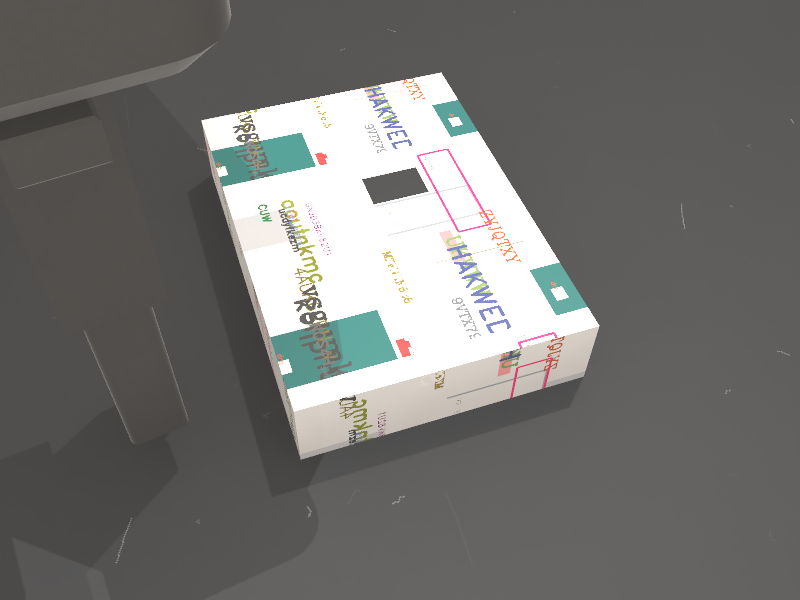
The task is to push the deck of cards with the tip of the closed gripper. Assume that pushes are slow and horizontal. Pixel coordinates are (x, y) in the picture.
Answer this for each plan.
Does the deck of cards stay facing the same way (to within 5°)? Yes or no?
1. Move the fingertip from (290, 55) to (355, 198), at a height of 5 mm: Yes
